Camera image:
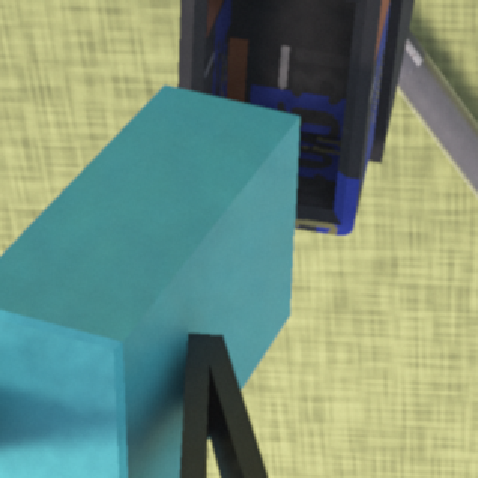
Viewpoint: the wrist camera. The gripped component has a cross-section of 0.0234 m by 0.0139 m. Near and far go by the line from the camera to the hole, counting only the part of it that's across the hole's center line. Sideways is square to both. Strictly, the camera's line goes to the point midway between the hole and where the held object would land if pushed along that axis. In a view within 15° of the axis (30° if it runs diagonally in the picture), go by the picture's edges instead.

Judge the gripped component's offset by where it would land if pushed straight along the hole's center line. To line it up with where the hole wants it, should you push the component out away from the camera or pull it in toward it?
Pull in
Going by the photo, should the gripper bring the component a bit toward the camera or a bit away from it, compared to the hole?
A bit toward the camera, 6.1 mm.
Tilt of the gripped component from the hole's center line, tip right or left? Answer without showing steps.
Right
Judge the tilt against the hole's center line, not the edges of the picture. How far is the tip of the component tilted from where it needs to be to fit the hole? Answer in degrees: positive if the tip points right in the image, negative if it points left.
+12°
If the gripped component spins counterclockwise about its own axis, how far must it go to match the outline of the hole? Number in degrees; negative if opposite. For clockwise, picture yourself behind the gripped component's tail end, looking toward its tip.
-2
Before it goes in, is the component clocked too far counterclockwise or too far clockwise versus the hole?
counterclockwise
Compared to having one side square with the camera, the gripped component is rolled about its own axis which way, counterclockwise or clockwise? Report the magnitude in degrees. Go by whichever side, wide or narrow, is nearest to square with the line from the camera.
31 deg counterclockwise
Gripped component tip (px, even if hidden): [232, 201]
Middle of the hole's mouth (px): [272, 104]
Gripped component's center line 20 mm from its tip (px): [149, 307]
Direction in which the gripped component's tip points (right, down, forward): [0.28, -0.59, 0.75]
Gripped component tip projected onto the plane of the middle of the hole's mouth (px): [249, 150]
